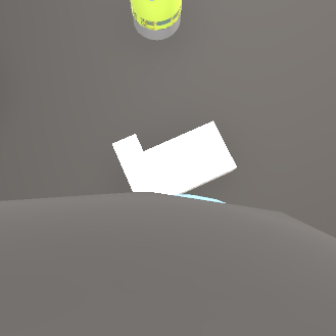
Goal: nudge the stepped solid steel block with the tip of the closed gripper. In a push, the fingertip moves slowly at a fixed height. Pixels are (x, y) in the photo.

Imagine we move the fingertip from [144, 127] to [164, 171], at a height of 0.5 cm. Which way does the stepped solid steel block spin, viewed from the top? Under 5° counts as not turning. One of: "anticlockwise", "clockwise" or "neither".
neither
